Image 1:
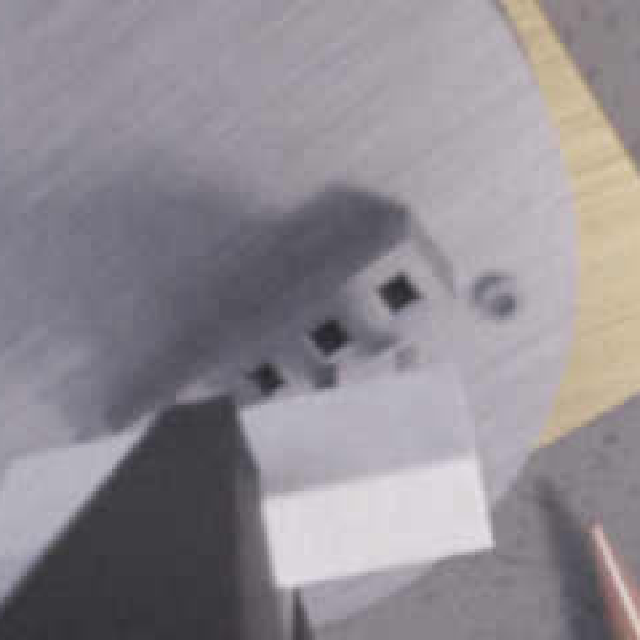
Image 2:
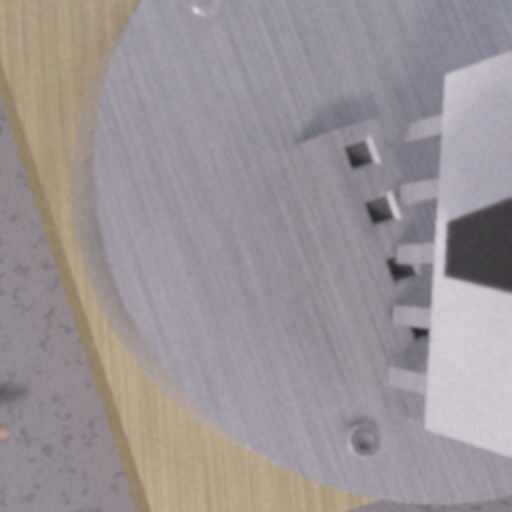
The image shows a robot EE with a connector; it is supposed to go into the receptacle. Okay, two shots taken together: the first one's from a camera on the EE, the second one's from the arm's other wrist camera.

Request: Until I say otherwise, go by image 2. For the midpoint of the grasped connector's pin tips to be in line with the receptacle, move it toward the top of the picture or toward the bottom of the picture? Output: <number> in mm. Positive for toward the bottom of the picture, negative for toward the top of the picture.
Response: 1.6

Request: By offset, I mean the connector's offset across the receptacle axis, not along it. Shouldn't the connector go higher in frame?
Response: No

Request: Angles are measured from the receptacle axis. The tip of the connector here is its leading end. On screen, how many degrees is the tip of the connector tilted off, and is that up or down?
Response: 2°, up

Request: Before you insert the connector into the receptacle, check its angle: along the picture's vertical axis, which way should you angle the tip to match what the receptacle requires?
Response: Down

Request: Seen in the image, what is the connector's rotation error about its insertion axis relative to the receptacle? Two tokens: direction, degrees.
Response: clockwise 23

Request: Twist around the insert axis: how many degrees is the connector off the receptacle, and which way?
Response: 23°, clockwise

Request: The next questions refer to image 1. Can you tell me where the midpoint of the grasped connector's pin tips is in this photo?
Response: (249, 393)

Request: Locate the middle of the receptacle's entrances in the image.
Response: (264, 383)

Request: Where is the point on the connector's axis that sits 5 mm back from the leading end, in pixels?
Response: (246, 419)

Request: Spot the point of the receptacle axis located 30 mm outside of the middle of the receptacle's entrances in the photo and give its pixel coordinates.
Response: (234, 577)

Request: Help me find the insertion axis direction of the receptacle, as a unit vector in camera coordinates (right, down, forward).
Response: [0.03, -0.61, 0.80]

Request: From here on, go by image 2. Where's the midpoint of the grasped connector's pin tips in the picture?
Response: (405, 254)

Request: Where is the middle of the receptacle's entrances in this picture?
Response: (403, 266)

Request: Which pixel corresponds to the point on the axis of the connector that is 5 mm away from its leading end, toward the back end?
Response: (433, 254)

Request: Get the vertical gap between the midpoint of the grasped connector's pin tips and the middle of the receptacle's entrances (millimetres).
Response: 0.9

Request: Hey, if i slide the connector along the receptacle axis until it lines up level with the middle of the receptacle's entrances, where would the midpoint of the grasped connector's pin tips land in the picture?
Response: (401, 255)

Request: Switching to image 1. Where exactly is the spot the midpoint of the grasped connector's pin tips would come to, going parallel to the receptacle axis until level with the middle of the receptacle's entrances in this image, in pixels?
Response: (250, 389)

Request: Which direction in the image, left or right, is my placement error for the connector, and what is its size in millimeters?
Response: Left, 1.3 mm

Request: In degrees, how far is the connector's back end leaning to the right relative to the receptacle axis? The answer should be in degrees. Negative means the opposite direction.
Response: 2

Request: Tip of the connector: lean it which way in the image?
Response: Right
